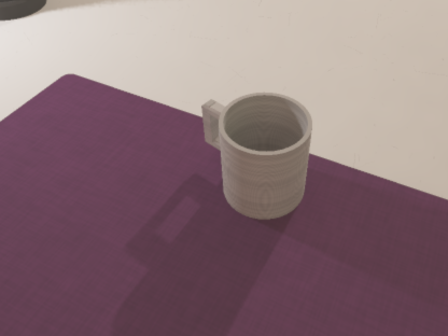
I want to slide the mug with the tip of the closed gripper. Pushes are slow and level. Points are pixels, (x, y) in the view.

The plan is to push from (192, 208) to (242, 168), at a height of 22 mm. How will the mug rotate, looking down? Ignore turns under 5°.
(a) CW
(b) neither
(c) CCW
a
